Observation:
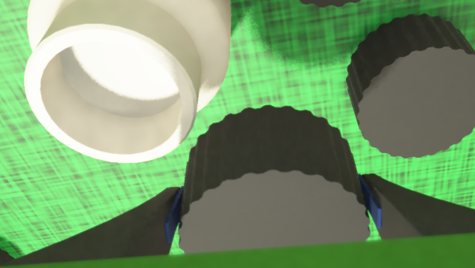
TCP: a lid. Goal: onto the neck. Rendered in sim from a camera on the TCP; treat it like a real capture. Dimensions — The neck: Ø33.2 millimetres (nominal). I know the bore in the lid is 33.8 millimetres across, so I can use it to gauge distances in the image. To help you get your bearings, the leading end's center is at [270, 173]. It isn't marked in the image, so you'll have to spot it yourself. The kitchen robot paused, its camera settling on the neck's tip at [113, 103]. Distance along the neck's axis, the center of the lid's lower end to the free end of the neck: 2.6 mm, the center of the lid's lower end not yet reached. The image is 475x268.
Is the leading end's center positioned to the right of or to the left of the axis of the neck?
right

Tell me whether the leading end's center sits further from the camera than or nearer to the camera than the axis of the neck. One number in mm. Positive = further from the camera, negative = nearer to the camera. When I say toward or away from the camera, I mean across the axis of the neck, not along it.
12.0

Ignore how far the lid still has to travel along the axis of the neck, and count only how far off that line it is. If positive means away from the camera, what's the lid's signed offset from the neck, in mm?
+12.0 mm

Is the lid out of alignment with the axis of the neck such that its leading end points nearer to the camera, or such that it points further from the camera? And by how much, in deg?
0°
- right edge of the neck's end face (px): [193, 113]
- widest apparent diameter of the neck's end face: 171 px
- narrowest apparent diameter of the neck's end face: 127 px
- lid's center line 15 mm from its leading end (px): [274, 224]
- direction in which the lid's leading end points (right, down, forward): [-0.06, -0.67, 0.74]
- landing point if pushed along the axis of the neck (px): [270, 165]
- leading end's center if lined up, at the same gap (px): [110, 110]
